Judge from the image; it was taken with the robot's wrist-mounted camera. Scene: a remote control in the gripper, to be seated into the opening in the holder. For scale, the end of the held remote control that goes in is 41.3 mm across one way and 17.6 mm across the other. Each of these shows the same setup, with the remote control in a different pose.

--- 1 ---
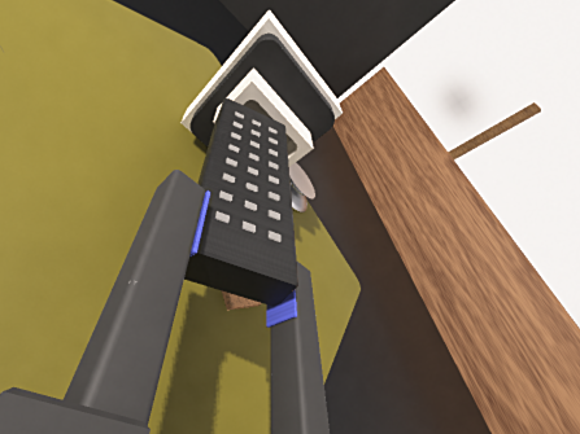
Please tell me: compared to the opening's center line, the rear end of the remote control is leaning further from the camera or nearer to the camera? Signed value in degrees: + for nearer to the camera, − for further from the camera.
0
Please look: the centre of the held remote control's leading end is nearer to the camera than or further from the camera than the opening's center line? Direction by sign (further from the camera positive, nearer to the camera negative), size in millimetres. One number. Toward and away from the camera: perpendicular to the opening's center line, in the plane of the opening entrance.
-8.4
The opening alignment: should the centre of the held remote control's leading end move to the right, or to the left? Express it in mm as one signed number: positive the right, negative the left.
8.9
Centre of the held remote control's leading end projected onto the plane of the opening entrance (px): (250, 122)
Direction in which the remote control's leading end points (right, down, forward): [0.08, -0.73, 0.68]

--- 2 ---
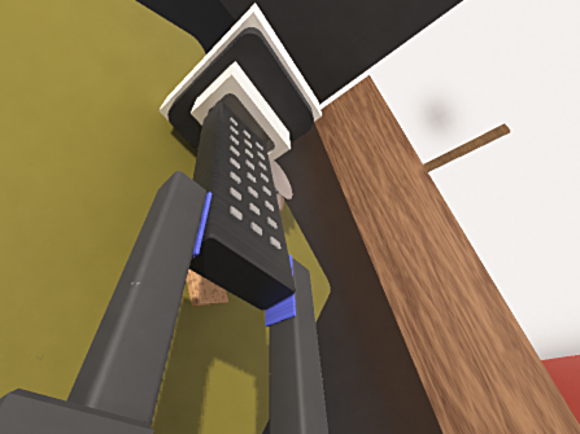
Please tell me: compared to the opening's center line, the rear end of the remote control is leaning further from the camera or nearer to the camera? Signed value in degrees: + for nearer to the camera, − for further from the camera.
4
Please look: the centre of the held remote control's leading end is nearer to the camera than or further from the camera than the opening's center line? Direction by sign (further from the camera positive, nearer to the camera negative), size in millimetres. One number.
1.5
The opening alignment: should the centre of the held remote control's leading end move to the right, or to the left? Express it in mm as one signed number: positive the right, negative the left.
3.8
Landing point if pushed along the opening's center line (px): (235, 132)
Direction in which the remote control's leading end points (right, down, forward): [-0.01, -0.68, 0.73]

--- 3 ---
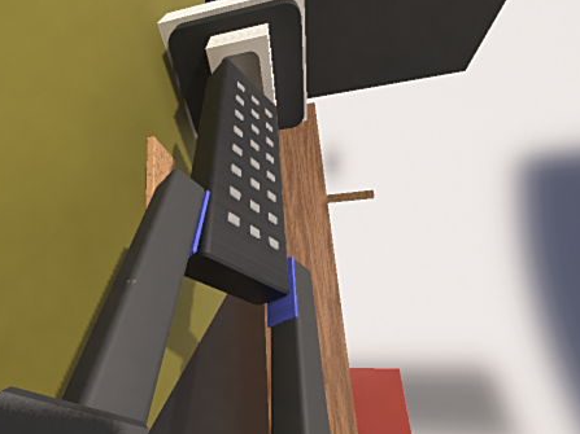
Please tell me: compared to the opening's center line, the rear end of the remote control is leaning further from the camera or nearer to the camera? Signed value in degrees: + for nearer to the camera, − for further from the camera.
-8
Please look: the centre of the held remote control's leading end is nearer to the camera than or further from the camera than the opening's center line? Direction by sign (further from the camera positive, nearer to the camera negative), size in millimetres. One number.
-5.1
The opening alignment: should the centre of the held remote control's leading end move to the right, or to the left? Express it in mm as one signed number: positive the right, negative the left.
1.5
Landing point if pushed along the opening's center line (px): (244, 87)
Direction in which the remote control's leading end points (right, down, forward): [0.04, -0.84, 0.55]

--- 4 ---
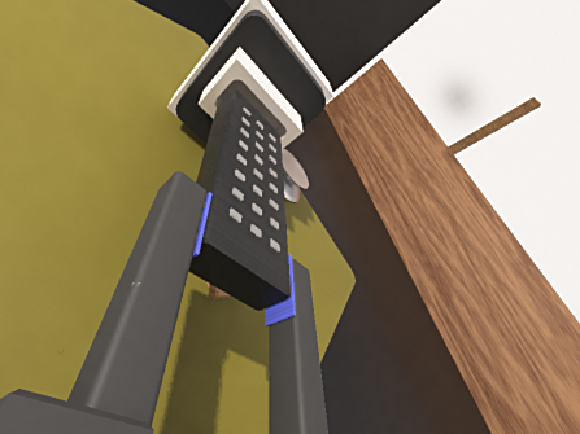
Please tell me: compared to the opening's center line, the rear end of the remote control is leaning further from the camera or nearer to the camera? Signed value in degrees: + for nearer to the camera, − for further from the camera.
0
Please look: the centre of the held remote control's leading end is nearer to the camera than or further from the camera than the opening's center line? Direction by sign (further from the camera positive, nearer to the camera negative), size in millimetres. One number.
1.6
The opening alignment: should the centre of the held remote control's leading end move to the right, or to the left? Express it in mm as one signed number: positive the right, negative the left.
0.9
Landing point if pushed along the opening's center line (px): (249, 121)
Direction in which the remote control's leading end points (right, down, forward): [0.08, -0.73, 0.67]

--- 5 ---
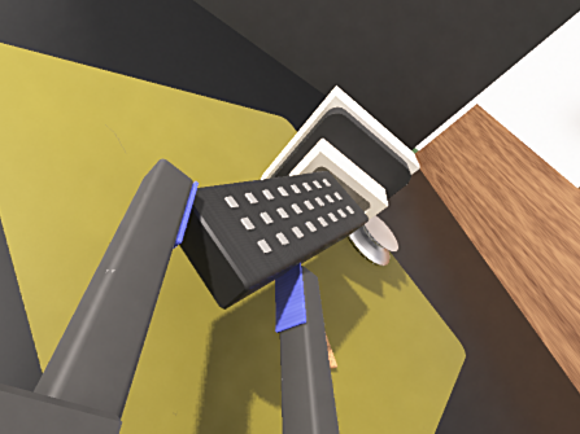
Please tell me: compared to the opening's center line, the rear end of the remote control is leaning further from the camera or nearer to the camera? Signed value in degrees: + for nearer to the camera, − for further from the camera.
22
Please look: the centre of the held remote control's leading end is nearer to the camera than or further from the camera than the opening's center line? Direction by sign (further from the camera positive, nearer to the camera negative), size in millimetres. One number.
-2.4
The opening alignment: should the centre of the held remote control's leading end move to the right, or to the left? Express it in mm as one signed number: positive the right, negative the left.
-1.9
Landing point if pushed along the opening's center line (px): (338, 193)
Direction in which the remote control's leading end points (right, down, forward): [0.65, -0.24, 0.72]

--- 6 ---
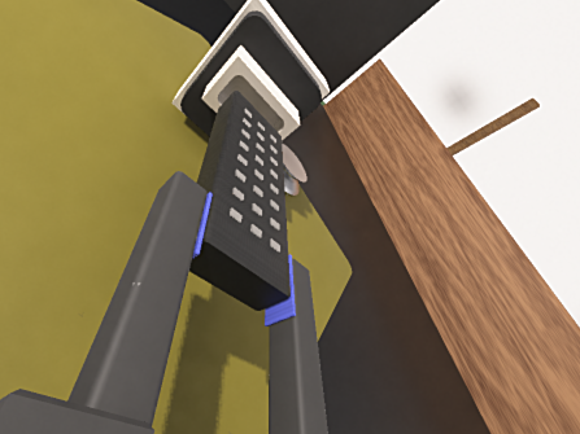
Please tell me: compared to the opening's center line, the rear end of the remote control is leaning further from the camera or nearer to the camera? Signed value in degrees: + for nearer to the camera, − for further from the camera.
0
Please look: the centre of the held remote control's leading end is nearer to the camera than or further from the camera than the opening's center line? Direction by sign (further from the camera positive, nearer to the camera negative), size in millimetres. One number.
0.0
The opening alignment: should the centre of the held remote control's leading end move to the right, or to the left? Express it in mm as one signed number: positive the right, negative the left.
0.0
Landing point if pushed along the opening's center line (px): (251, 112)
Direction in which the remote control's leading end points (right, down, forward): [0.08, -0.73, 0.68]
